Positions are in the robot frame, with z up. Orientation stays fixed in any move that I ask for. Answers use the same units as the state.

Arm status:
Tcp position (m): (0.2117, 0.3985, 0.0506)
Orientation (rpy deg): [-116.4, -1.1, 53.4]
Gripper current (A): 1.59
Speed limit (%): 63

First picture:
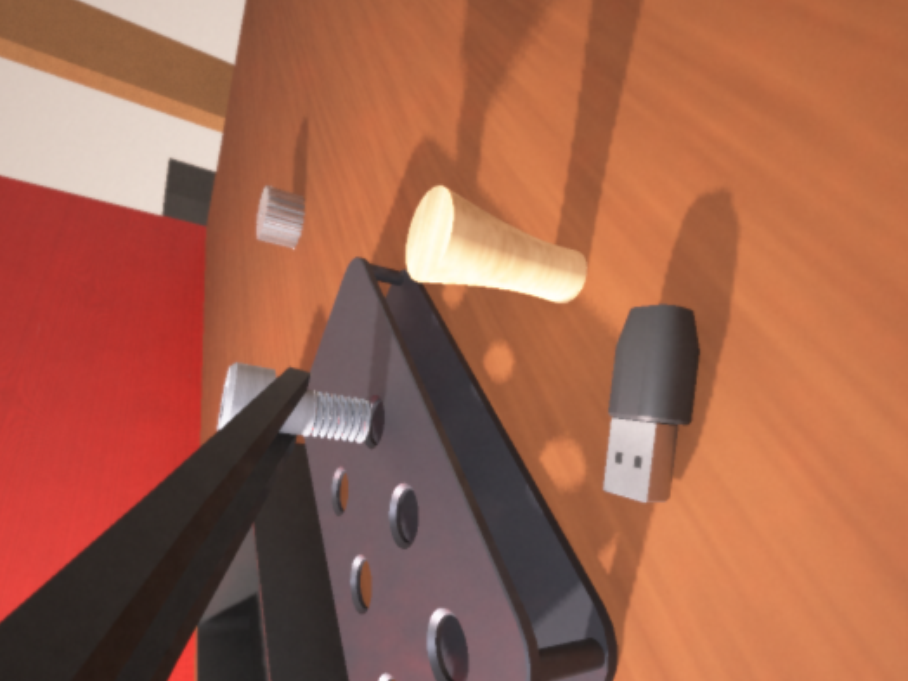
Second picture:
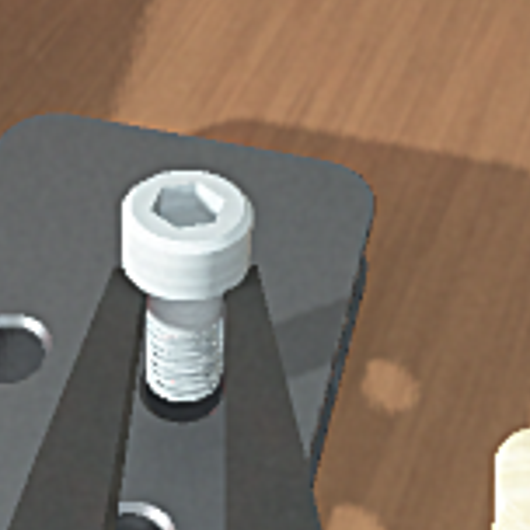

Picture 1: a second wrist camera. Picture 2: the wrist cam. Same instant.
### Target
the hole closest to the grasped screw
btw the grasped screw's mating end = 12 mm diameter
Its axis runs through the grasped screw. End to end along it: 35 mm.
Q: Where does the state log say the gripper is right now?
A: (0.2117, 0.3985, 0.0506)
